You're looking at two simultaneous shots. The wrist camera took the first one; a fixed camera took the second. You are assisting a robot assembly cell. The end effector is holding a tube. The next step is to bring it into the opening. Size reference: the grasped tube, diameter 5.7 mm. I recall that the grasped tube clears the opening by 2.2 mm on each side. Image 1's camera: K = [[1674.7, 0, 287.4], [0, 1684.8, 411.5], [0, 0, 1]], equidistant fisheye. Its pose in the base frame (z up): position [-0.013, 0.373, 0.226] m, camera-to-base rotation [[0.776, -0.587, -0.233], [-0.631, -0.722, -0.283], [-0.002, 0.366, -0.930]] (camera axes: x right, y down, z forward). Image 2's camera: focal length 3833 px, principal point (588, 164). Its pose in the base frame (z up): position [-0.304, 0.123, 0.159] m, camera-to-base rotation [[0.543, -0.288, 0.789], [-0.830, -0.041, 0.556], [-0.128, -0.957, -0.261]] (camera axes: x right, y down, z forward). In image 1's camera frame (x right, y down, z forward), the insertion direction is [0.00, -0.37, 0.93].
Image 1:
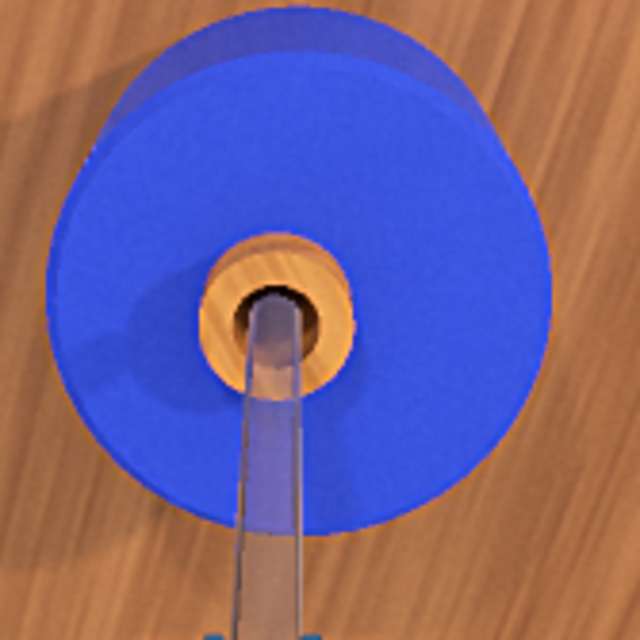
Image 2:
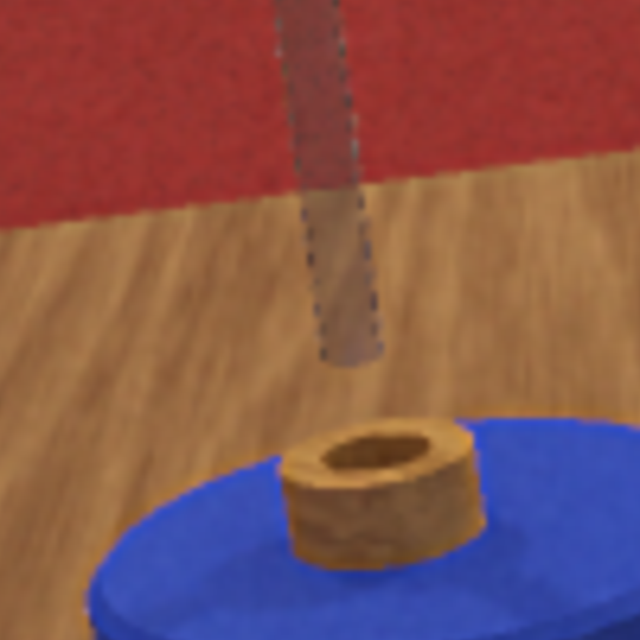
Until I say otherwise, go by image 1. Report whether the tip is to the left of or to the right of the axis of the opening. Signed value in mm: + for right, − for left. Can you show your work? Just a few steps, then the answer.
Tip at (275, 319), opening at (276, 327)
Gap along the axis ≈ 8.4 mm
Pushed straight in, it lands at (275, 295)
Its miss has a component of 1.2 px left
Scale that way ≈ 8.92 px/mm
Offset = 1.2 / 8.92 = 0.1 mm
Answer: -0.1

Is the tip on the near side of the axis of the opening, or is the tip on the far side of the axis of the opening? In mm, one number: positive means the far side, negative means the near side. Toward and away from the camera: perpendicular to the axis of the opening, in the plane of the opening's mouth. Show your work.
Image 1: tip at (275, 319), opening at (276, 327)
Image 2: tip at (352, 353), opening at (376, 452)
Let g be the gap along the axis, d the offset away from image 1's camera, and s the offset to the right in image 1
s ≈ -0.1 mm
In image 1 it looks -0.8 mm out along the axis: 0.32 g + 0.95 d = -0.8
In image 2 it looks 9.1 mm out along the axis: 0.95 g - 0.32 d + 0.06 s = 9.1
Solving: g = 8.4 mm, d = -3.7 mm
Answer: -3.7

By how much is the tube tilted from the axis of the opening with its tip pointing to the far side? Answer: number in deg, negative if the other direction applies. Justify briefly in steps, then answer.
If it were straight, the tube would be seen about 18° from end-on
It's seen about 25° from end-on
Its back end leans 25 - 18 = 7° to the far side, so its tip points to the near side
Answer: -7

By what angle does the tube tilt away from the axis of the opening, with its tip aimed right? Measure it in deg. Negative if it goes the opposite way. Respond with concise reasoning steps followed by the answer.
Tip at (275, 319)
50 mm back along its center line: (267, 585)
If it were straight, that would be at (269, 519)
The difference has a component of 0.3 px left
At about 12.48 px/mm, that's 0.3 / 12.48 = 0.0 mm
Its back end leans asin(0.0 / 50) = 0° that way
Answer: 0
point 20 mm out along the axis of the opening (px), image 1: (274, 390)
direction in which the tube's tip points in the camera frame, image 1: [0.01, -0.48, 0.88]
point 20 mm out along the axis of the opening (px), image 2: (343, 240)
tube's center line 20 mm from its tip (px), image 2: (325, 148)
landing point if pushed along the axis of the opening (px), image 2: (365, 440)
